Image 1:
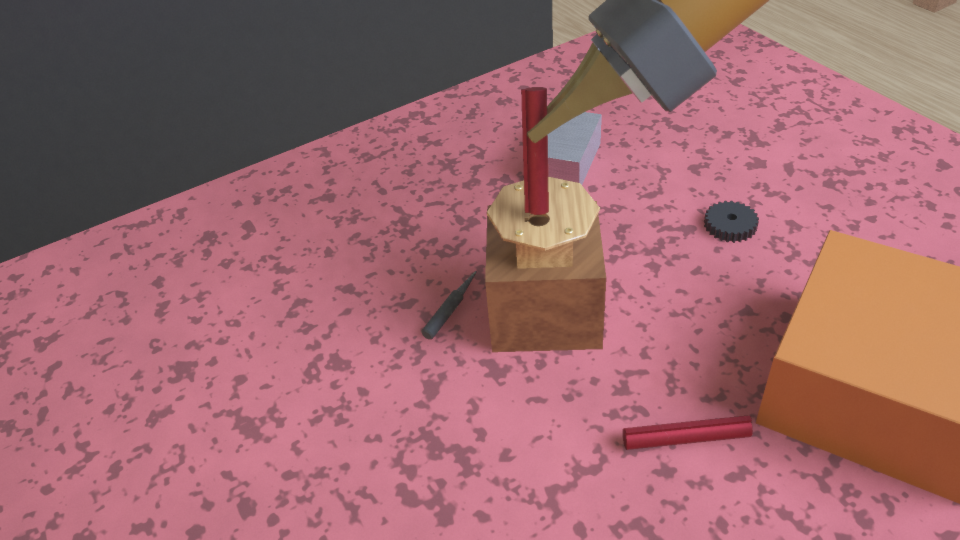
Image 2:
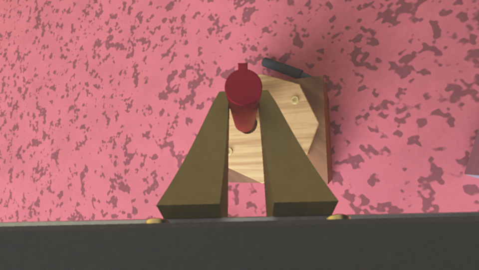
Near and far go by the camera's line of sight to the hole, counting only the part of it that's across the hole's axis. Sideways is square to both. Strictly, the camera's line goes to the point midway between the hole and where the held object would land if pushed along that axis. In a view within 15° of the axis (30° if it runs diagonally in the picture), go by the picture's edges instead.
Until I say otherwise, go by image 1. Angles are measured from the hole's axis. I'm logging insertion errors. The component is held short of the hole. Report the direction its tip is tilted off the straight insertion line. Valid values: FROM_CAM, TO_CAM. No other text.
TO_CAM
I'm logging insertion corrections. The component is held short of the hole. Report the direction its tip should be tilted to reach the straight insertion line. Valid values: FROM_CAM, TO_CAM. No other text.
FROM_CAM
